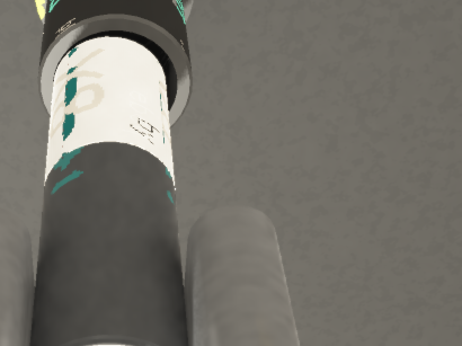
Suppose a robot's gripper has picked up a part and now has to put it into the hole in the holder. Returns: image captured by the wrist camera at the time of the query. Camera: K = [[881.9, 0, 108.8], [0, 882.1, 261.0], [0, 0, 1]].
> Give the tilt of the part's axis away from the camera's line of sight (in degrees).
31
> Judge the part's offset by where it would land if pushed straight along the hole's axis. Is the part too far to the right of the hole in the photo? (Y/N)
N
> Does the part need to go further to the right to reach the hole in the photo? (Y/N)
Y
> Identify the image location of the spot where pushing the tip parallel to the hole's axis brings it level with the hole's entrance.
[109, 85]
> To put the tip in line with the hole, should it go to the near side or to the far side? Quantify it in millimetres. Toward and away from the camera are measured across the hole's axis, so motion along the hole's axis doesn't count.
0.3 mm to the far side
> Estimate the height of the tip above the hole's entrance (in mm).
0.2
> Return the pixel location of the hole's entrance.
[115, 87]
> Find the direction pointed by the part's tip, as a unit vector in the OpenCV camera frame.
[0.00, -0.68, 0.74]
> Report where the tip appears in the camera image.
[109, 86]
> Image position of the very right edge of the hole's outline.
[177, 86]
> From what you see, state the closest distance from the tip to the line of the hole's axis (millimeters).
0.8
